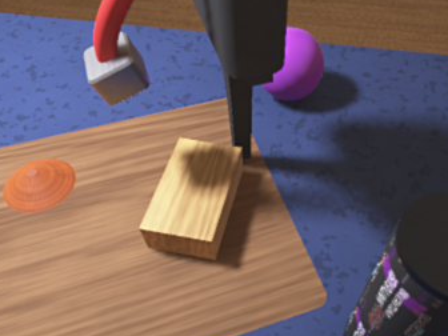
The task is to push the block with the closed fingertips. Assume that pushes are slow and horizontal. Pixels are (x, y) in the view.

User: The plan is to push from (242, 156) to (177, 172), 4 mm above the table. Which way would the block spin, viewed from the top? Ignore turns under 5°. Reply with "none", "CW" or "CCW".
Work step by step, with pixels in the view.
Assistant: In the view, it goes mostly left.
The center of mass is at (196, 195). Projected to the push's height, it's at (198, 202).
The push's line passes above the center of mass.
Pushing left, above the center of mass, turns it counterclockwise.
Answer: CCW
